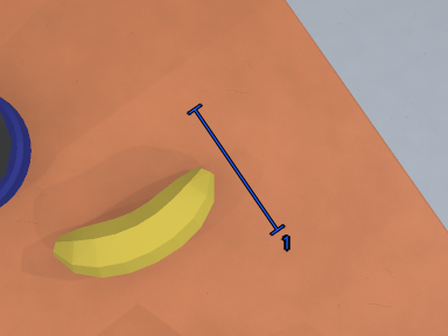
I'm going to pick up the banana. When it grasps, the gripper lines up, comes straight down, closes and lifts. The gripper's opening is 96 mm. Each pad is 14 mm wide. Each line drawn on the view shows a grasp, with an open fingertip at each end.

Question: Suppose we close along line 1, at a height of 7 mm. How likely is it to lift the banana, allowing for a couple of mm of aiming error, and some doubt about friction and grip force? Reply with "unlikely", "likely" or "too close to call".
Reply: unlikely
